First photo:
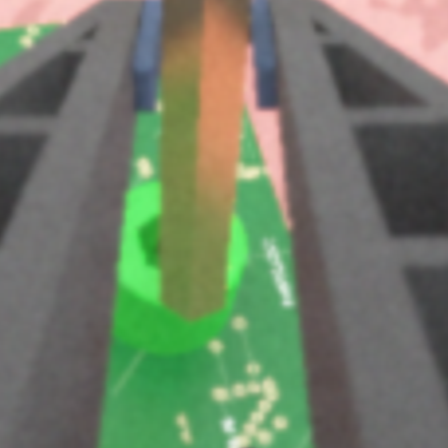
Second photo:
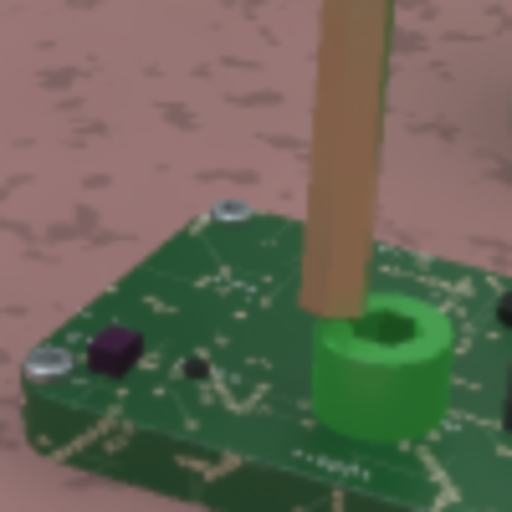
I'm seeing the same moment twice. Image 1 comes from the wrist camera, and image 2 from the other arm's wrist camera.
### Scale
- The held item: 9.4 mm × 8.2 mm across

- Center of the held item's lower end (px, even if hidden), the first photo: (193, 288)
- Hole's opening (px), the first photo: (175, 241)
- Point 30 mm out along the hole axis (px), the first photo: (210, 96)
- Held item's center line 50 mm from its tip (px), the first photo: (205, 53)
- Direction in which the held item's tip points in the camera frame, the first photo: [-0.03, 0.59, 0.81]
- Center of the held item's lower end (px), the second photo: (334, 309)
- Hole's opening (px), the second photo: (385, 326)
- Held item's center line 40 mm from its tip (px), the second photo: (357, 10)
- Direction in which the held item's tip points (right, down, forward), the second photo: [-0.11, 0.91, 0.40]
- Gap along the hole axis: 1 mm
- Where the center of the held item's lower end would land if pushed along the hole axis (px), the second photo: (333, 313)
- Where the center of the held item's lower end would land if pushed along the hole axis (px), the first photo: (192, 291)

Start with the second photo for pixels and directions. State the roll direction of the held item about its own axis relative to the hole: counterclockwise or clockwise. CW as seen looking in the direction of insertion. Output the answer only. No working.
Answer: Clockwise

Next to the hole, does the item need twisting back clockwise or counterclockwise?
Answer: counterclockwise

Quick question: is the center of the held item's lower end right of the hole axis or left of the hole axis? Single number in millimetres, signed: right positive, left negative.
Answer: -7

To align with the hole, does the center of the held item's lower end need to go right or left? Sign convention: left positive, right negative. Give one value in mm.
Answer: -7

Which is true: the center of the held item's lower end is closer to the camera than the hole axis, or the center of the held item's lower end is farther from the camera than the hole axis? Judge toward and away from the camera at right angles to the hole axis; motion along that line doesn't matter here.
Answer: Farther

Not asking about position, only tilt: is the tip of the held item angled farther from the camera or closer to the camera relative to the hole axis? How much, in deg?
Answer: Closer, 8°

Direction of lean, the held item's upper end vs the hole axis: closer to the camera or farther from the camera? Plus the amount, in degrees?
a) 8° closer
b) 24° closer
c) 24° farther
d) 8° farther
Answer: d
